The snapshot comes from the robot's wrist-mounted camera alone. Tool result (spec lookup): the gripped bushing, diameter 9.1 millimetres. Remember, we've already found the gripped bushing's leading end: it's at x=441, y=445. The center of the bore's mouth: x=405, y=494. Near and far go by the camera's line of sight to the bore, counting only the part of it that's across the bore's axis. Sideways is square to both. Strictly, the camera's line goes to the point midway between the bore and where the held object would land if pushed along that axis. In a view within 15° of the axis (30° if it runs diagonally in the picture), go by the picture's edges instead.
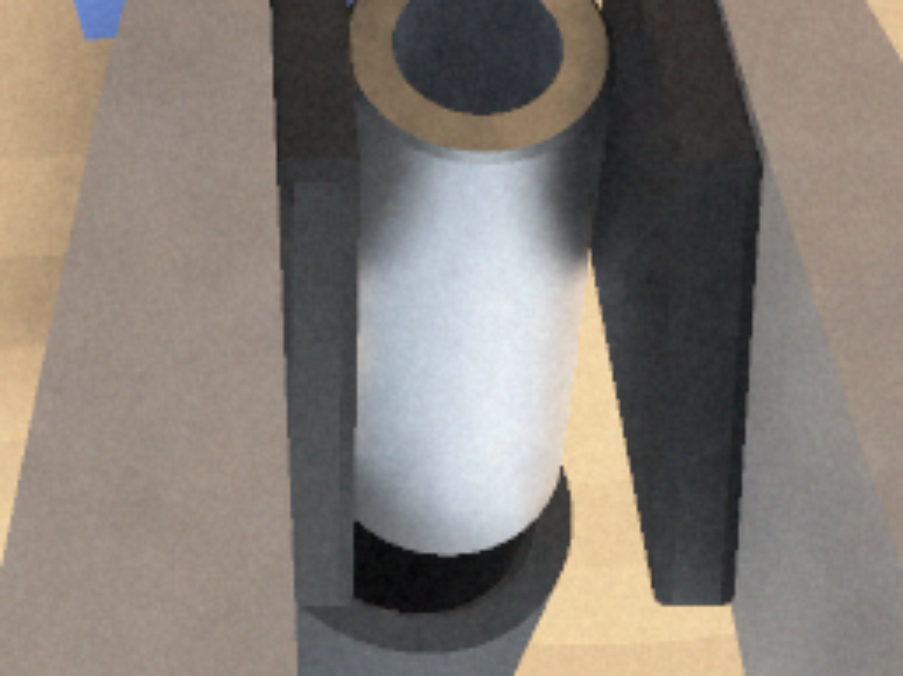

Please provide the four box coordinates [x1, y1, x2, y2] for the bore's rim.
[284, 385, 526, 608]

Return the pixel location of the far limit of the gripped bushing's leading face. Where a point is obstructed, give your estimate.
x=478, y=348

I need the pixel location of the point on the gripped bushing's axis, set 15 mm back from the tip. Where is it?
x=462, y=218

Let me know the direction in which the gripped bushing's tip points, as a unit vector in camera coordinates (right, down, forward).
[0.00, 0.70, 0.71]

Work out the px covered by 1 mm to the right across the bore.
26.7

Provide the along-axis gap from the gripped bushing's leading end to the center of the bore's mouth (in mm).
1.7

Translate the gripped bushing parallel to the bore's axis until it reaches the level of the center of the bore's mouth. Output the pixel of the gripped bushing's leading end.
x=432, y=469

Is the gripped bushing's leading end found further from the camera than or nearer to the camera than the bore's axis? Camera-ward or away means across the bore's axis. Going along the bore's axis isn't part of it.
Further

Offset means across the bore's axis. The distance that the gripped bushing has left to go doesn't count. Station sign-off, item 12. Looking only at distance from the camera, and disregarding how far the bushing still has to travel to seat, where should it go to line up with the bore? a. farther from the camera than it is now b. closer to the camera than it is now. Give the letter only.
b

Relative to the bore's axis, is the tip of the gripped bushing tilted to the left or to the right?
Right

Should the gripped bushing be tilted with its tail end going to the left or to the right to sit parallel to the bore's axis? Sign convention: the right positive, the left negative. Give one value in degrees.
8.6
